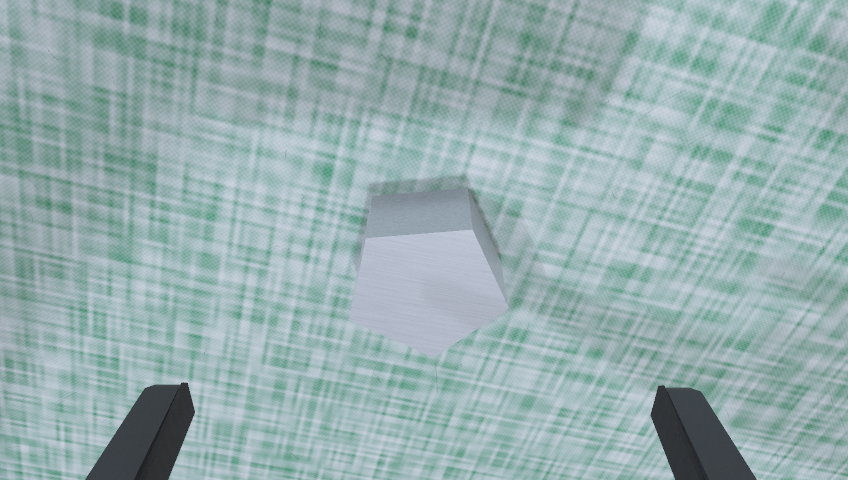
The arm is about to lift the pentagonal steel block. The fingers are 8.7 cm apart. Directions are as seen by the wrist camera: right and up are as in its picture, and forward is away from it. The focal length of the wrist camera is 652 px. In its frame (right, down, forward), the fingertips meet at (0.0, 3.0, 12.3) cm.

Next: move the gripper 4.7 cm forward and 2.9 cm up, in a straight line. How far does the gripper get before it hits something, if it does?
All the way

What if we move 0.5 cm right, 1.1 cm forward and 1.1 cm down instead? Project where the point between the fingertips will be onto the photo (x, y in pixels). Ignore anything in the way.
(446, 439)
